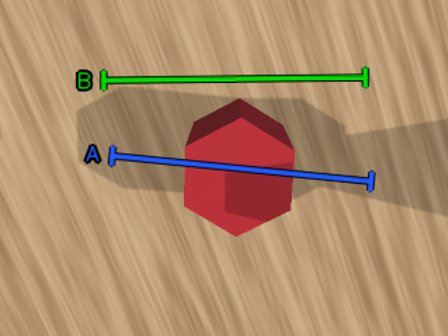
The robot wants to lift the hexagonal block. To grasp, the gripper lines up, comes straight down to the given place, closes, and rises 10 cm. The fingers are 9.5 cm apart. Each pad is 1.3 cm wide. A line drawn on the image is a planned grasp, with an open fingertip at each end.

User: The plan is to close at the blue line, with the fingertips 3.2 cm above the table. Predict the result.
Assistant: It's held firmly, and lifts cleanly.
